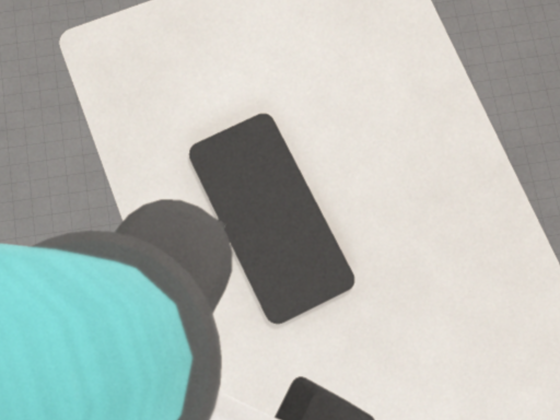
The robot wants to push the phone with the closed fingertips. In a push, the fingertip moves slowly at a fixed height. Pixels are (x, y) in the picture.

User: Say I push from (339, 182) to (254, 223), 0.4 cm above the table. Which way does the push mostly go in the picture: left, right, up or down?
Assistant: left

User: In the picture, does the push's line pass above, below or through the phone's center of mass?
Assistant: Through it

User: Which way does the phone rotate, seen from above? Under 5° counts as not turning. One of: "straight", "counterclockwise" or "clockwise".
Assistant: straight
